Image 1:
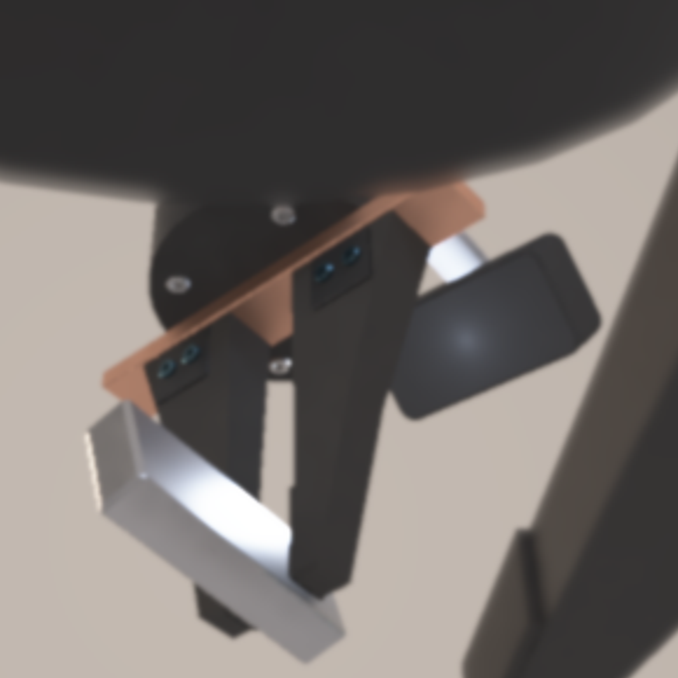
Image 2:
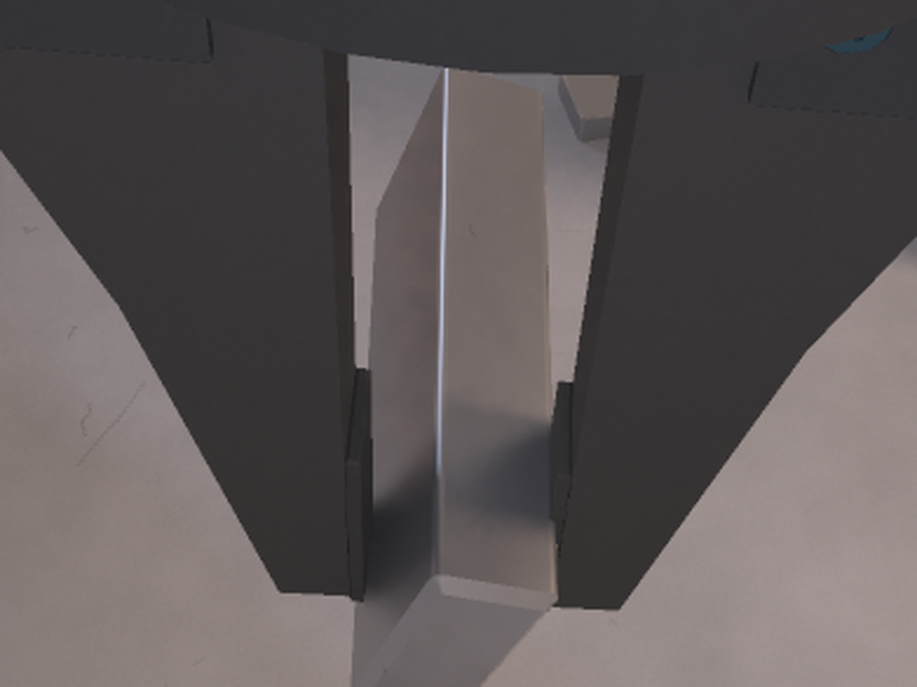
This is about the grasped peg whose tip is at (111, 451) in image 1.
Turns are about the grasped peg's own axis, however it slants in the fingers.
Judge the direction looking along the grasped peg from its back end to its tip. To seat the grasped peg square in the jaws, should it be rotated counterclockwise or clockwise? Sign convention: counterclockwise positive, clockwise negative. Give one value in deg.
+17.4

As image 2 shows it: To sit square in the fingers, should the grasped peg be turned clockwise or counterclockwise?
counterclockwise

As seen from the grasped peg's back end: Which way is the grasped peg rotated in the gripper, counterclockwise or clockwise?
clockwise

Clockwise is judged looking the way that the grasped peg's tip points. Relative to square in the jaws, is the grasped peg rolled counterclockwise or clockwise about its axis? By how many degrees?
17.4 degrees clockwise
